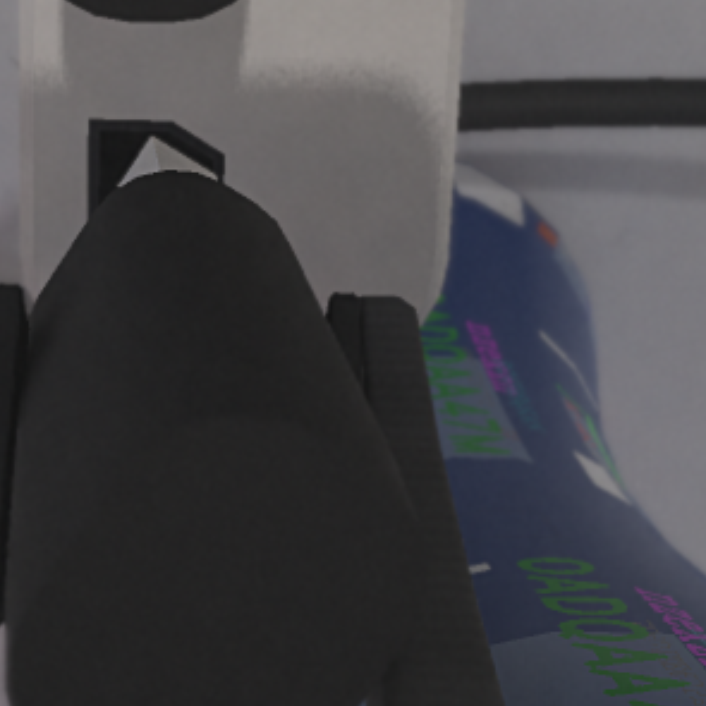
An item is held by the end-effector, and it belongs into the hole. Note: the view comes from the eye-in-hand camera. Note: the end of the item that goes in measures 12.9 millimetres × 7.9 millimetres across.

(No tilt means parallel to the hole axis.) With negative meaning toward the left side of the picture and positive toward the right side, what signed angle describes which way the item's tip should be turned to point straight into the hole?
+5°
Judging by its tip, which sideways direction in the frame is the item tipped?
Left
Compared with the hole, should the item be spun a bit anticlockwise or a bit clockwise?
anticlockwise
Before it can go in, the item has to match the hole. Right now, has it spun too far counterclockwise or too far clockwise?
clockwise
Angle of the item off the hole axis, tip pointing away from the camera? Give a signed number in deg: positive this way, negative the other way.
1
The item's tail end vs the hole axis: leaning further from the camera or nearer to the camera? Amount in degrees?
1° nearer
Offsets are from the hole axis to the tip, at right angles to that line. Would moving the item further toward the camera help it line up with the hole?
No
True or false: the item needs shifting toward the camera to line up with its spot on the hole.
False
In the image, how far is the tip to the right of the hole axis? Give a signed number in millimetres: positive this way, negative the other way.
-0.3
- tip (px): (148, 251)
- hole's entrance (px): (154, 220)
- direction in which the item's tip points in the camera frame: [-0.05, -0.21, 0.98]
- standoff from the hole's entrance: 13.1 mm
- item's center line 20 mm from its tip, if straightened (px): (138, 373)
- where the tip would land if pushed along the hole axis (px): (153, 194)
